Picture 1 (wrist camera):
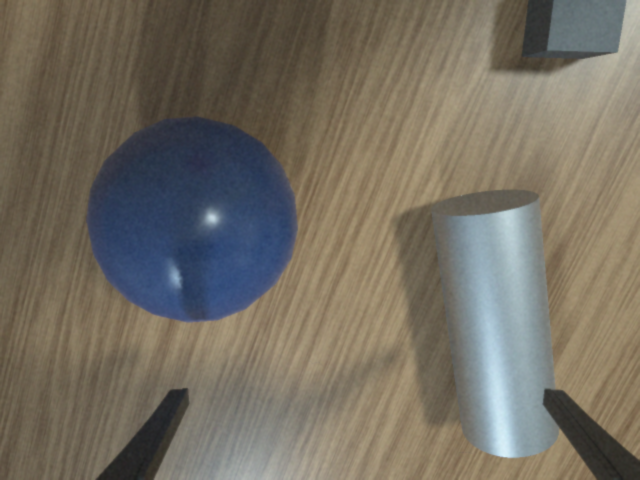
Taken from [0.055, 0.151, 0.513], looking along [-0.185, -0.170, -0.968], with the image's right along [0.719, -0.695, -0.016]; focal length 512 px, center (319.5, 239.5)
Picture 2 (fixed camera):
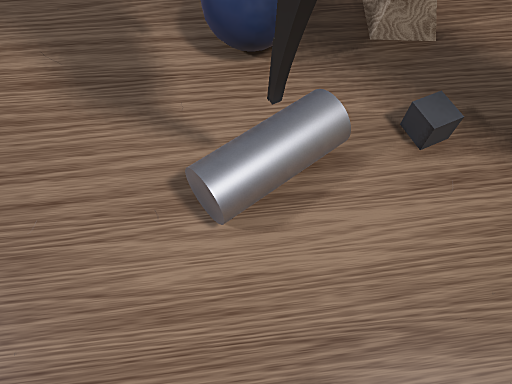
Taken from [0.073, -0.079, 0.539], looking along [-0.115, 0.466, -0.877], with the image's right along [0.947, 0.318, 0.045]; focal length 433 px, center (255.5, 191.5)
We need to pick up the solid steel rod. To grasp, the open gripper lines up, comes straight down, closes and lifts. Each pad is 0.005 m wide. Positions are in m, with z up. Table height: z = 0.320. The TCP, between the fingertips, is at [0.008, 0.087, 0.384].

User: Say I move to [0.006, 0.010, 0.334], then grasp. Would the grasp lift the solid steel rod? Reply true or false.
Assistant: false
